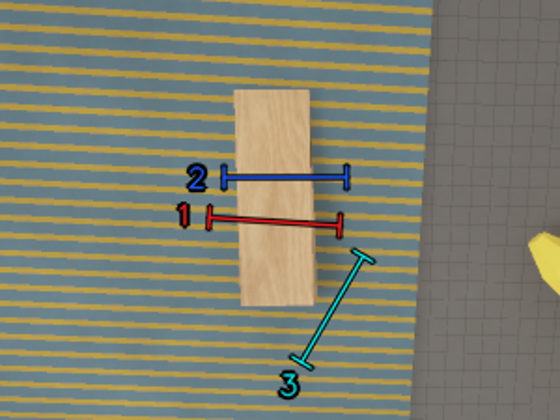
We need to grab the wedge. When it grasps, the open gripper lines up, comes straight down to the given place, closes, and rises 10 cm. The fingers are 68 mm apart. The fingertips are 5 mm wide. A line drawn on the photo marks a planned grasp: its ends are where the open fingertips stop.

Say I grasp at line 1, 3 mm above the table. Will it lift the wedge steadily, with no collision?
Yes.
